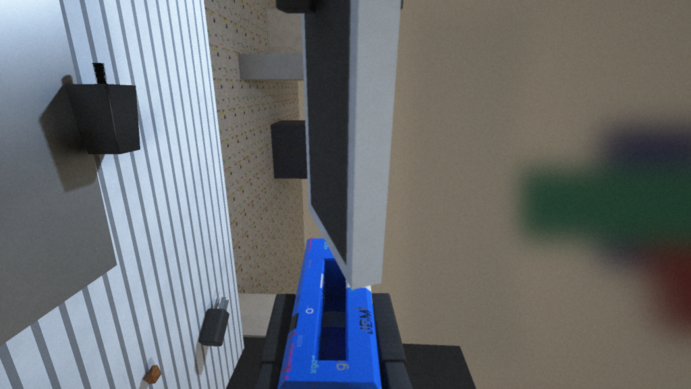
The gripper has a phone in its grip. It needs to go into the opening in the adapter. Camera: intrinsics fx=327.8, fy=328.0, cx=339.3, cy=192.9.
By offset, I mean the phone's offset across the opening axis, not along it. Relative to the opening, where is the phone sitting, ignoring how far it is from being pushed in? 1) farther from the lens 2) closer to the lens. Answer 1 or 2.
1
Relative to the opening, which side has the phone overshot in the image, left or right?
Right
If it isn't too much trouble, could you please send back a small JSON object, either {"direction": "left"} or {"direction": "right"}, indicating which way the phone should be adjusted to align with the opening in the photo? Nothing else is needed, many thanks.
{"direction": "left"}
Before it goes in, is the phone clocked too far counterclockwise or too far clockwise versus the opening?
counterclockwise
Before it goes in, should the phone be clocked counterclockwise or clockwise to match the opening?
clockwise
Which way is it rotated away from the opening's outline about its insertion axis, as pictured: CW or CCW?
CCW
